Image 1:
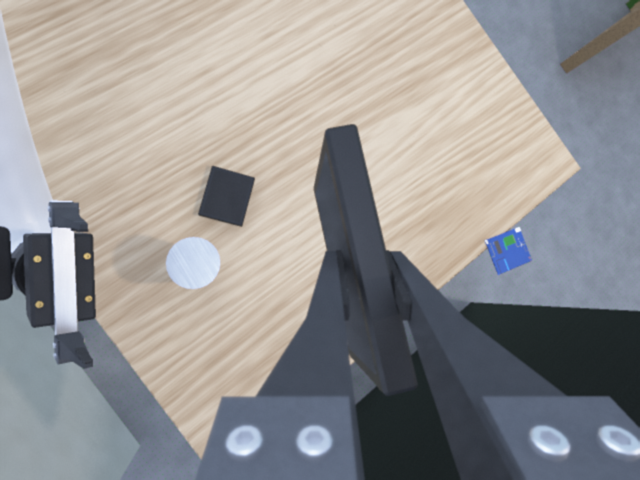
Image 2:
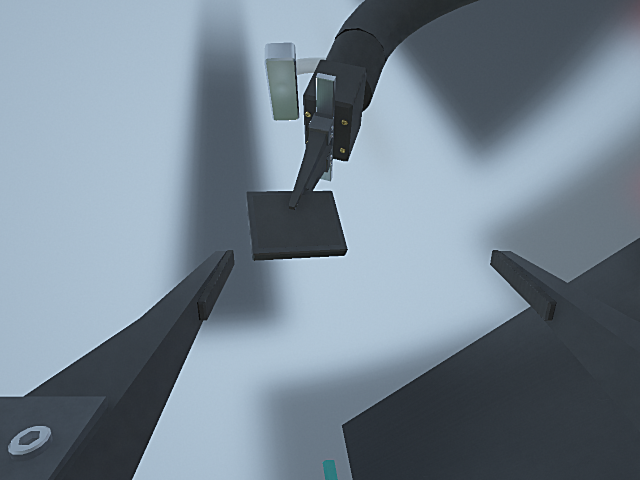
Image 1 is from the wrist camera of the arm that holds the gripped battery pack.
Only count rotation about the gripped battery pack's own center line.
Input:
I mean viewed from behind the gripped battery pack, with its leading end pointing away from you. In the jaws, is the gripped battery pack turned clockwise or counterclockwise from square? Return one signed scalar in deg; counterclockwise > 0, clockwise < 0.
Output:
12

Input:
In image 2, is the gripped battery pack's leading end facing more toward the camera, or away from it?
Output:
toward

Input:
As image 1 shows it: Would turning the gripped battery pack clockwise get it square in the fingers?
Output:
yes
